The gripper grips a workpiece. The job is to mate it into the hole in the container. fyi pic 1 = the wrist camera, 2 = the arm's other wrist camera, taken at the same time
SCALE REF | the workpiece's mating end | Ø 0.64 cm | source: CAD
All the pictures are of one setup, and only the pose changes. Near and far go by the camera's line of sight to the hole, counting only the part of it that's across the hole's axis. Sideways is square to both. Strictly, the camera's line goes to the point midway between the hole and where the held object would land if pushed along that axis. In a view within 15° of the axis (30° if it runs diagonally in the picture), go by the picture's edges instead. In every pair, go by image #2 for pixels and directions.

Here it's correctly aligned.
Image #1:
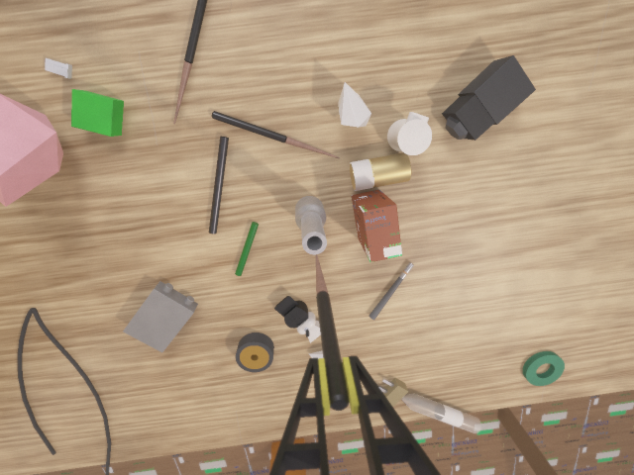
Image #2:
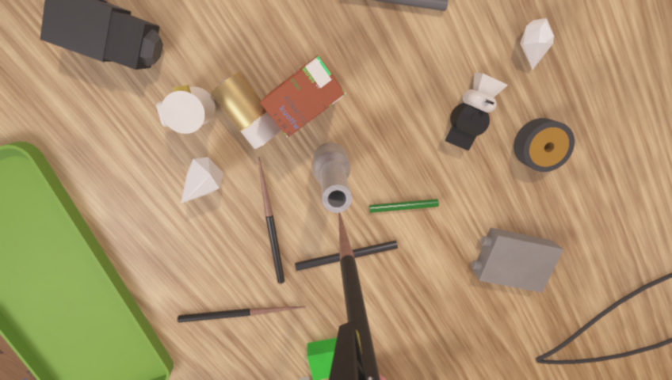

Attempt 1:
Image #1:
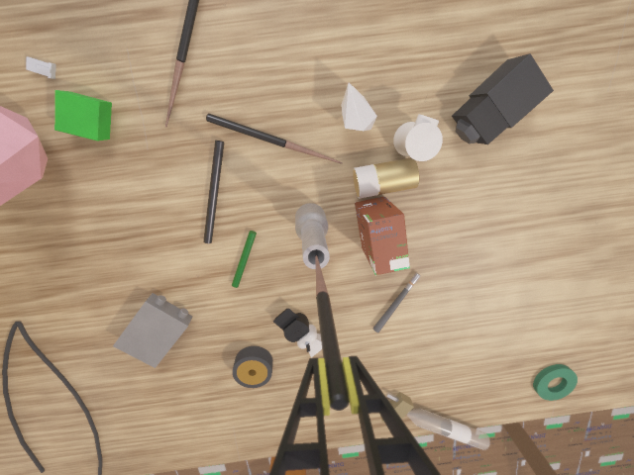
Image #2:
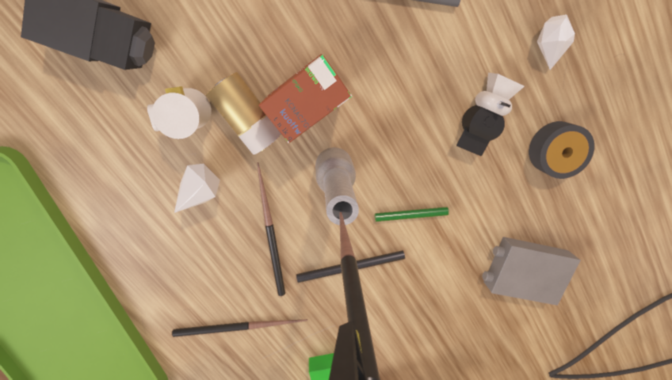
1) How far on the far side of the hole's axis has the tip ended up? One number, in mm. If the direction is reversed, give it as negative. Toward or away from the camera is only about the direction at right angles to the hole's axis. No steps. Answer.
+0.4
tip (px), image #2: (340, 213)
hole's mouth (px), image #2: (342, 210)
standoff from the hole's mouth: 2.2 mm

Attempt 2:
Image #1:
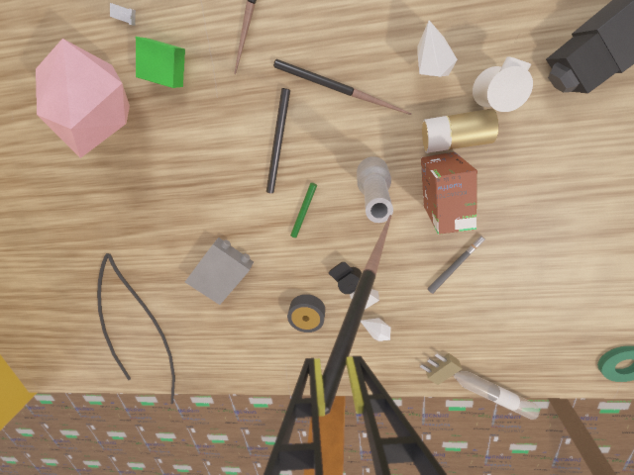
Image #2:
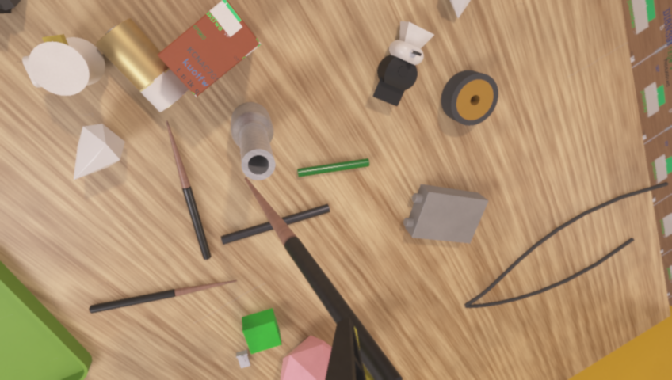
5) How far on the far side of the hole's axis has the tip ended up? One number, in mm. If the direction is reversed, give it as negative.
-2.1
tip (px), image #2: (245, 178)
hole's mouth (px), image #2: (258, 164)
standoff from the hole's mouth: 20.7 mm

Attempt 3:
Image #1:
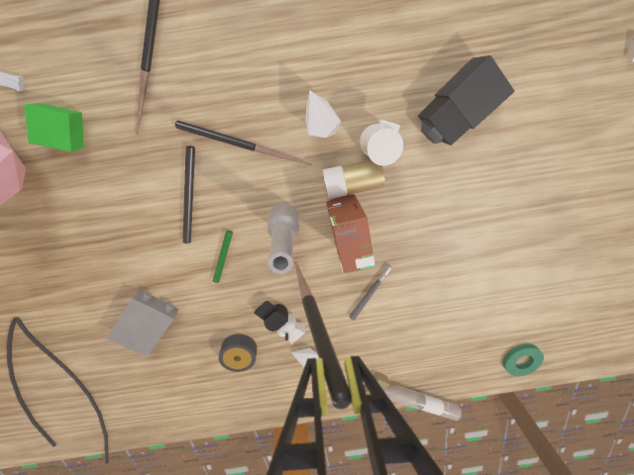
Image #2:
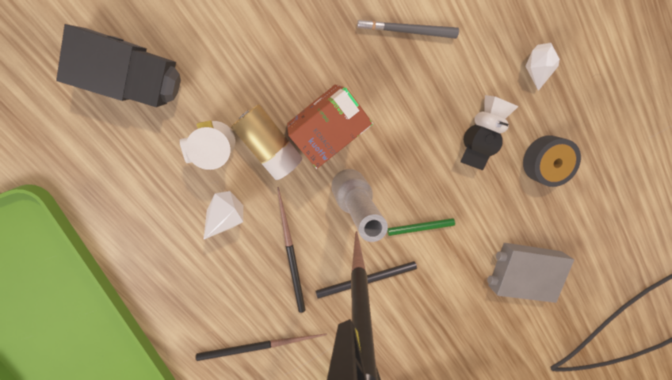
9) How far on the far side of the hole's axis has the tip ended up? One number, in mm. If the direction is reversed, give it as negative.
-10.7
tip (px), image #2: (356, 232)
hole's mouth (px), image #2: (373, 228)
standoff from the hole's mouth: 16.1 mm

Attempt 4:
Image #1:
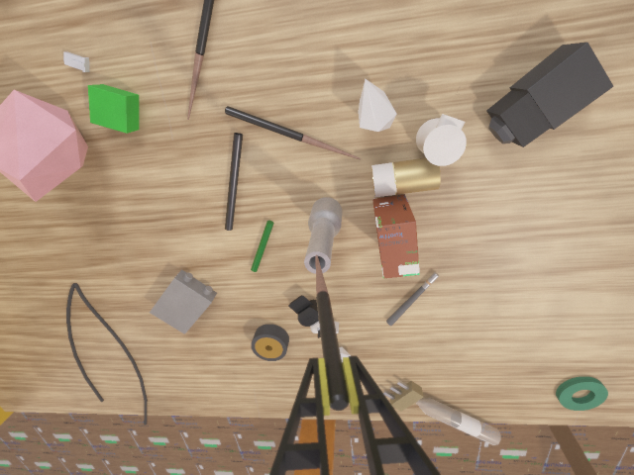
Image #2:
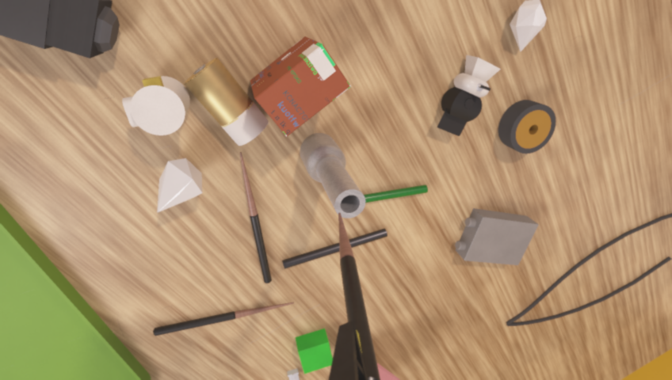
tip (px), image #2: (339, 213)
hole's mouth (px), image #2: (350, 204)
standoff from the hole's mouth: 3.4 mm
